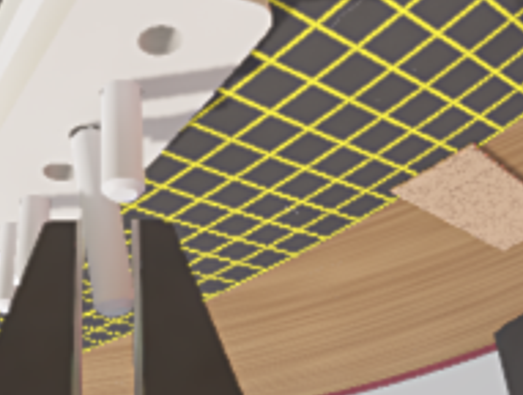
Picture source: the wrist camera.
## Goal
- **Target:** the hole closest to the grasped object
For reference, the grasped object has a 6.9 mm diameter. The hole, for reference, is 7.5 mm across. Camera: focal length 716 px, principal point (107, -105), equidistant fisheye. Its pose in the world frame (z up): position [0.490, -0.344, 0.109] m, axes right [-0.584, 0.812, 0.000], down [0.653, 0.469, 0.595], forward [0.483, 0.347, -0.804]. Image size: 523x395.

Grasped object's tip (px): (88, 134)
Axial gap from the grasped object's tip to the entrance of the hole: 0.5 mm
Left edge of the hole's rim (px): (68, 135)
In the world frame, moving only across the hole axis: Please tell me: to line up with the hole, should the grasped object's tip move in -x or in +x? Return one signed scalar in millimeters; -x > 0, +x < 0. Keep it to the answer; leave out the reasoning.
-0.9
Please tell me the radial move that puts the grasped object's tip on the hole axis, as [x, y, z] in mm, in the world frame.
[0.9, 0.6, 0.0]
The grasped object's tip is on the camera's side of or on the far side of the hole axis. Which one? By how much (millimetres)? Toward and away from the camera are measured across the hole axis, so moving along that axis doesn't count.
Camera's side, 1.1 mm
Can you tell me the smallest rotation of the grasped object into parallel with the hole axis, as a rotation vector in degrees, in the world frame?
[8, 3, 0]
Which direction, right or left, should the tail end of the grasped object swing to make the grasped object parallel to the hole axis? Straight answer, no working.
Left
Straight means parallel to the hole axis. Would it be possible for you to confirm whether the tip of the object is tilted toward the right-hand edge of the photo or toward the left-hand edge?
It is tilted toward the left-hand edge.
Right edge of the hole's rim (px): (108, 136)
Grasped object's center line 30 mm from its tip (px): (111, 282)
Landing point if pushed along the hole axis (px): (88, 132)
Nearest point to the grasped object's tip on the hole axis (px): (88, 137)
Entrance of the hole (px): (88, 135)
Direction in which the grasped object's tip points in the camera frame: [-0.14, -0.62, 0.77]
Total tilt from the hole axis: 8.4°
